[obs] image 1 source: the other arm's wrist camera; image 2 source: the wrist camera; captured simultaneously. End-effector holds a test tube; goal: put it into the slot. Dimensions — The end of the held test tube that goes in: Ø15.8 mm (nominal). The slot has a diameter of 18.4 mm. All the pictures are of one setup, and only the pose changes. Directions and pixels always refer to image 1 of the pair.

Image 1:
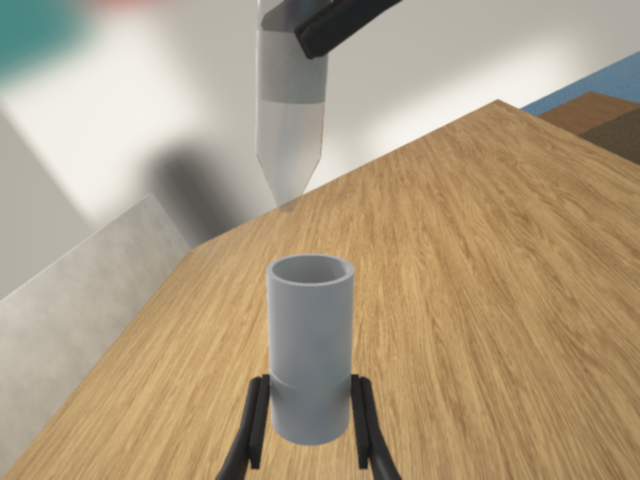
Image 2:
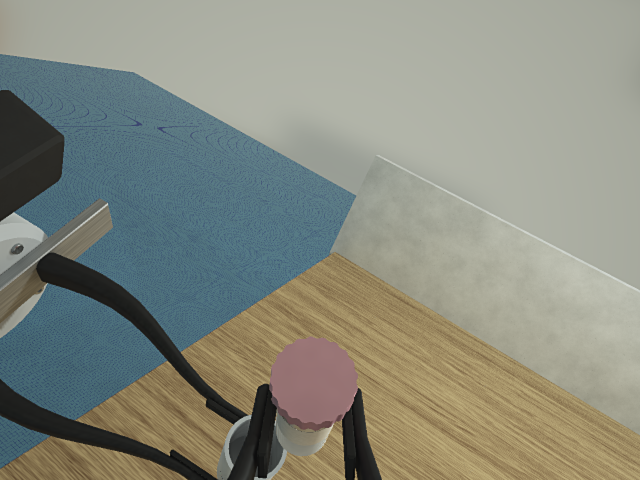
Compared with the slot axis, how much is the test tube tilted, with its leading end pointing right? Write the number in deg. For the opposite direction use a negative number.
-3

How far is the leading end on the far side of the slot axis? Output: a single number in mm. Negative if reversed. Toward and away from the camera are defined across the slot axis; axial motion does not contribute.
+10.9

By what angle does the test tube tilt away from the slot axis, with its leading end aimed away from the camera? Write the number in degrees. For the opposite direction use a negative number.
+8
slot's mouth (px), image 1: (310, 268)

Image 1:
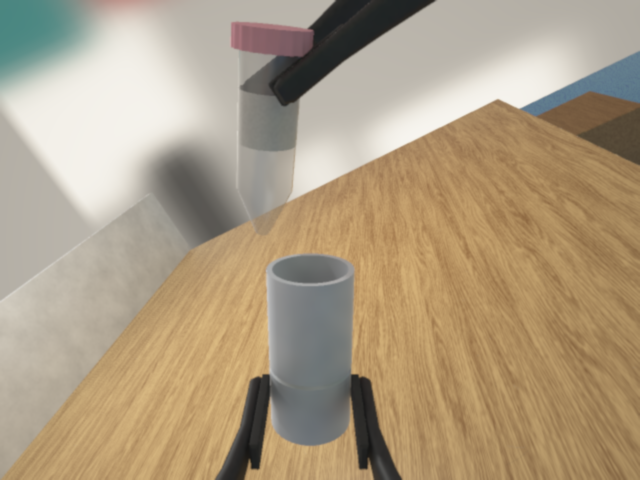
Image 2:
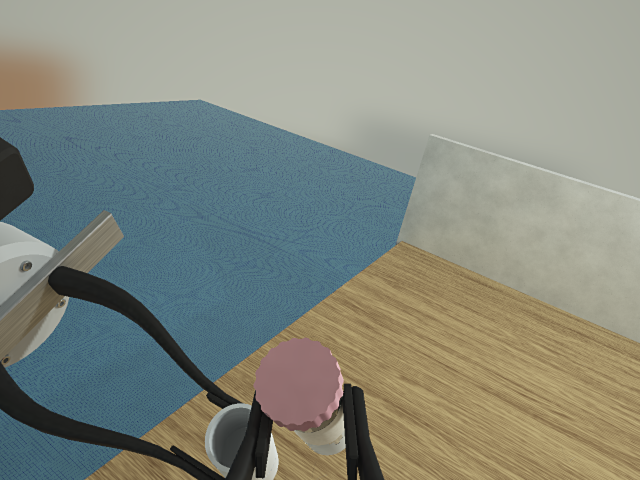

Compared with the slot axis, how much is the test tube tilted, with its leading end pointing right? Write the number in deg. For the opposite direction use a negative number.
-5

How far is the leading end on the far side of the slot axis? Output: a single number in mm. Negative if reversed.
+28.6

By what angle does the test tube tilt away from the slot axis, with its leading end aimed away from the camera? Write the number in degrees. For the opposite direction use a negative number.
+10
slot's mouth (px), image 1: (310, 268)
